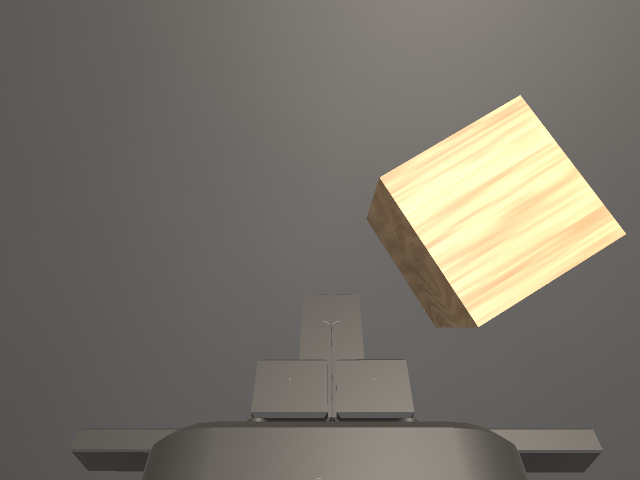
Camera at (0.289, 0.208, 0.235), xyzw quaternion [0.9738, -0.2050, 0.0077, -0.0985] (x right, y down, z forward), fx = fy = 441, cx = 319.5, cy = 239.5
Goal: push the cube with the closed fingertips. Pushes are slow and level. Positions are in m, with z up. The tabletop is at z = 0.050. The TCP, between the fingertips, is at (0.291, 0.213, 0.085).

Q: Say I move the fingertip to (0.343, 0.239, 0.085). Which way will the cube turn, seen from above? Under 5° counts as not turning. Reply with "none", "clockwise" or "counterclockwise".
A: clockwise

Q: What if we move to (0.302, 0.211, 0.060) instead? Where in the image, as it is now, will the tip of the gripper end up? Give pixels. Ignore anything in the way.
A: (359, 306)

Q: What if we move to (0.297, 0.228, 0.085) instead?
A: (331, 263)

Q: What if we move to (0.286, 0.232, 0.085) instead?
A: (297, 266)

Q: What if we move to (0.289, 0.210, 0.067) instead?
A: (331, 323)

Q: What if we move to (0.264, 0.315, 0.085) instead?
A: (155, 89)

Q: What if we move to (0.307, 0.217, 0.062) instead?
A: (364, 287)

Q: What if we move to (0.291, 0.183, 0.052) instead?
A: (361, 383)

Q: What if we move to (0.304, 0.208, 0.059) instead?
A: (367, 313)
